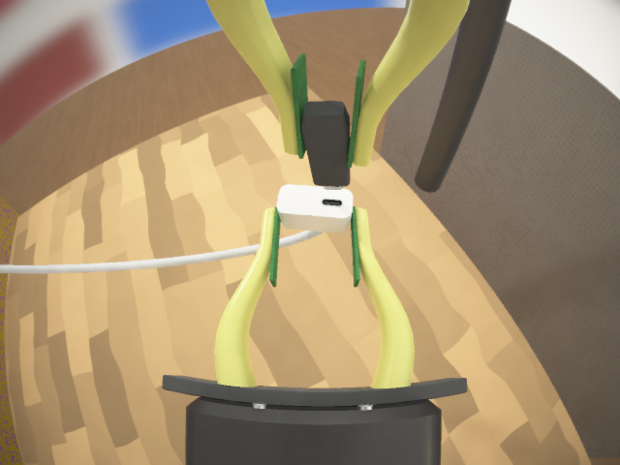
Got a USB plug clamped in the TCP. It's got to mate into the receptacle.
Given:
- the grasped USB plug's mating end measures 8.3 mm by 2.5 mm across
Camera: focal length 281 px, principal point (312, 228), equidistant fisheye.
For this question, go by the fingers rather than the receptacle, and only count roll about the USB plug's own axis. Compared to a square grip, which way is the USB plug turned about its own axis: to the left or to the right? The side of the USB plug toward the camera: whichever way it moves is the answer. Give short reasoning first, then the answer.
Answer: Across its leading end, its midline runs from (323, 187) to (342, 187)
Square in the fingers, that would run from (323, 186) to (342, 189)
So it's rolled about 8° to the right
Answer: Right

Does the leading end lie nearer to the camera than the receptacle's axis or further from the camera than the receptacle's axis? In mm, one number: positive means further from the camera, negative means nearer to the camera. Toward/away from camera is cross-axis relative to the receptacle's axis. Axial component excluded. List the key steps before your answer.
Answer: Leading end at (332, 187), receptacle at (332, 202)
Gap along the axis ≈ 6.7 mm
Pushed straight in, it lands at (332, 195)
Its miss has a component of 6.7 px further from the camera
Scale that way ≈ 2.0 px/mm
Offset = 6.7 / 2.0 = 3.4 mm
Answer: 3.4

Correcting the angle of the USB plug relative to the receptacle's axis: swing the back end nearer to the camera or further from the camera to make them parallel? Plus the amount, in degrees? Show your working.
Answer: If it were straight, the USB plug would be seen about 32° from end-on
It's seen about 31° from end-on
Its back end leans 32 - 31 = 1° nearer to the camera, so its leading end points further from the camera
Answer: Further, 1 degree
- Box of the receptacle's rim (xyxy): [322, 199, 341, 205]
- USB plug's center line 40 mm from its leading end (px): (325, 119)
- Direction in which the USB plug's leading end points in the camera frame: [0.12, 0.38, 0.92]
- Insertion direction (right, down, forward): [0.03, 0.41, 0.91]
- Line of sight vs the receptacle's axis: 29 degrees
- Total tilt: 5 degrees
